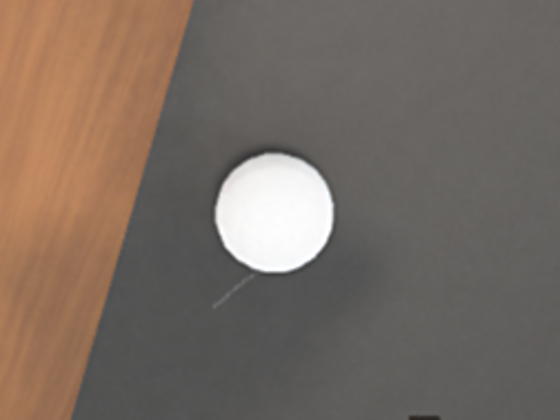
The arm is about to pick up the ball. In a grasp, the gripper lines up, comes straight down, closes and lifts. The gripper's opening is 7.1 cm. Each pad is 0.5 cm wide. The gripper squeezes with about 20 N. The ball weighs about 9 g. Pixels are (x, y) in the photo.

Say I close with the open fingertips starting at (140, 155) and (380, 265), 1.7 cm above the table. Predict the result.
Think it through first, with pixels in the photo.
Way in: clear.
The fingers overlap it by 1.3 cm from their tips.
Width at the pads: 2.9 cm
Once gripped, the pads press on it about 10° from head-on.
Weight: about 9 g
Center of mass: (274, 213), 0.0 cm horizontally from the middle of where it's gripped
The pads can hold that.
Answer: It's held firmly, and lifts cleanly.
